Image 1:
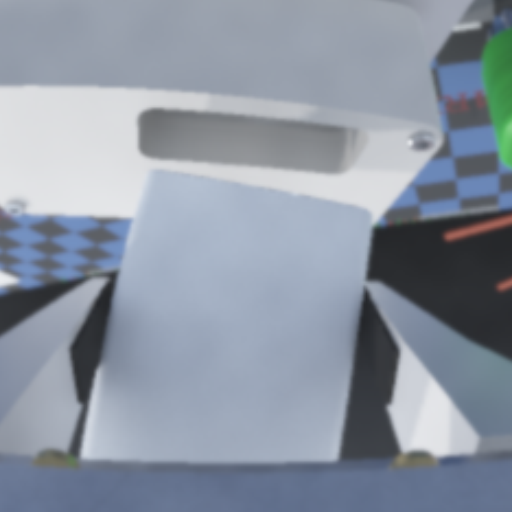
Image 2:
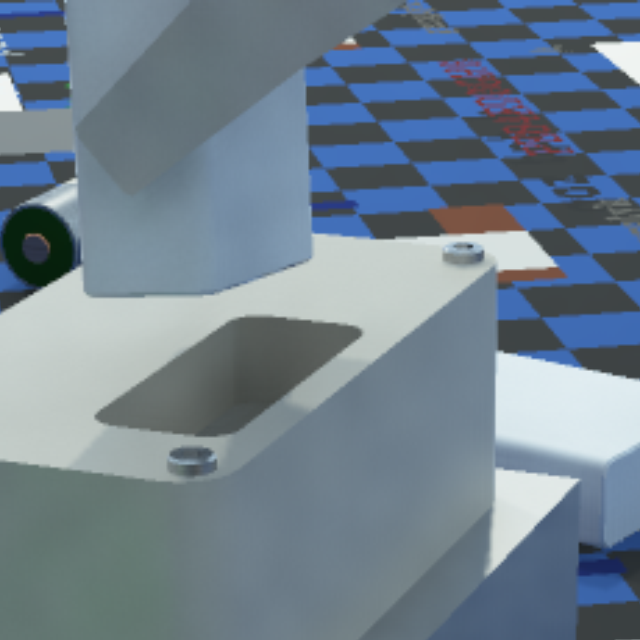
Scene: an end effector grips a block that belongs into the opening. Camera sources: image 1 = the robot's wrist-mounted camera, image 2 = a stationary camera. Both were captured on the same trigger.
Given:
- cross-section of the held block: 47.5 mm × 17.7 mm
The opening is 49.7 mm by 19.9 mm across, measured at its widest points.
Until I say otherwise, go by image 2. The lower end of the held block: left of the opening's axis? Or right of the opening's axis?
Left
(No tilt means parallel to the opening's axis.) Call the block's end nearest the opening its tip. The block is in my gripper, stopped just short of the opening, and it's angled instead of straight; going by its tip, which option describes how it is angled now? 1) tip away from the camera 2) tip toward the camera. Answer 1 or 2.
2
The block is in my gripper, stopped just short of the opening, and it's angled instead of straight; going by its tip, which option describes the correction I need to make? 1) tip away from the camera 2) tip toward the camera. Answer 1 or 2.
1
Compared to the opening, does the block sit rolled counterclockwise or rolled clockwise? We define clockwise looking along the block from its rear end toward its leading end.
Counterclockwise
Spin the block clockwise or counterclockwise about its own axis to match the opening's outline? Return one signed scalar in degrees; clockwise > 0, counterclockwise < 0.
7
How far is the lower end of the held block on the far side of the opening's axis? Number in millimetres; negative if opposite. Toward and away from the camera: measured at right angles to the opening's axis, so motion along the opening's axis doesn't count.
-1
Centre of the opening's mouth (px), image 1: [251, 142]
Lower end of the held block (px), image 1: [258, 202]
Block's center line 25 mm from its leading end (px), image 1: [235, 316]
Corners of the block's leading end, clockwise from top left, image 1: [147, 167], [373, 209], [356, 236], [158, 199]
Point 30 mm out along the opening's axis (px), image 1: [249, 272]
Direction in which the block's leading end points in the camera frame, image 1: [0.16, -0.96, 0.21]
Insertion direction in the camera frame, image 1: [-0.02, -0.96, 0.27]
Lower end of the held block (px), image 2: [203, 278]
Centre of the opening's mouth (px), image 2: [234, 372]
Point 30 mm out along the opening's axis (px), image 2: [227, 146]
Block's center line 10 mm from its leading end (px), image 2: [199, 199]
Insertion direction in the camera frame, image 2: [0.01, 0.89, 0.45]
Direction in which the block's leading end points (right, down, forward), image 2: [0.04, 0.96, 0.27]
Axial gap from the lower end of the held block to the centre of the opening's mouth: 13 mm
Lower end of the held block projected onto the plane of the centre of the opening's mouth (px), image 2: [207, 374]
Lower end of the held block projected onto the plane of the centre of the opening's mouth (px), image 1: [258, 151]
